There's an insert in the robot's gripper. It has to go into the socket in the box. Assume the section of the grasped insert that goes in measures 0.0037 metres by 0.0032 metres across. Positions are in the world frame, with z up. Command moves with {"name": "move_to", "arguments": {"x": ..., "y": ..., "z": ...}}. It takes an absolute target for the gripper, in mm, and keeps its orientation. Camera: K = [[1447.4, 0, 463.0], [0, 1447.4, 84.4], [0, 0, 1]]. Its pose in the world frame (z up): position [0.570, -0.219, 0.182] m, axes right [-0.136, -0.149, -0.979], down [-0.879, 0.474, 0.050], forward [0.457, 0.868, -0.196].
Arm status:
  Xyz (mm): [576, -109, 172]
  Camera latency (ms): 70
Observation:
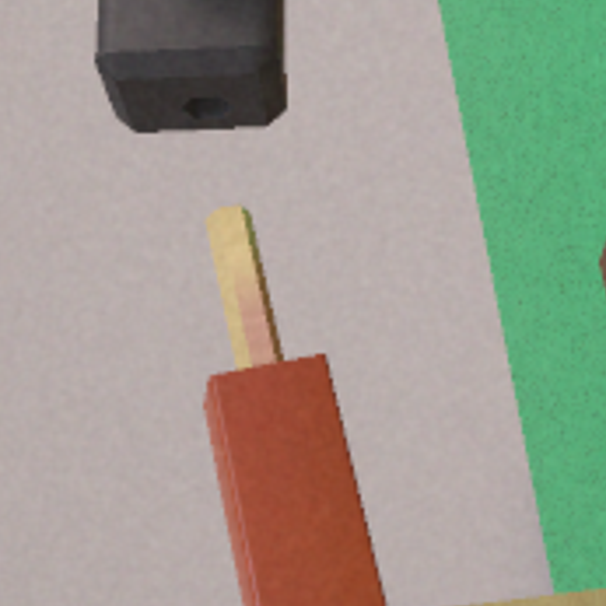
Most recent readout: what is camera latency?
70 ms
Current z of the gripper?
172 mm
